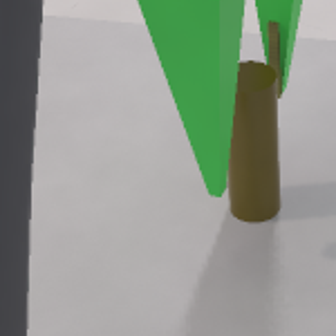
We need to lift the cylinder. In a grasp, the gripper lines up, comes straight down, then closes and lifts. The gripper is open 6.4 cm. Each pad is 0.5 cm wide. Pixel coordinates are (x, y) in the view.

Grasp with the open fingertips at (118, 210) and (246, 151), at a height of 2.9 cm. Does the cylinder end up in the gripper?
No.
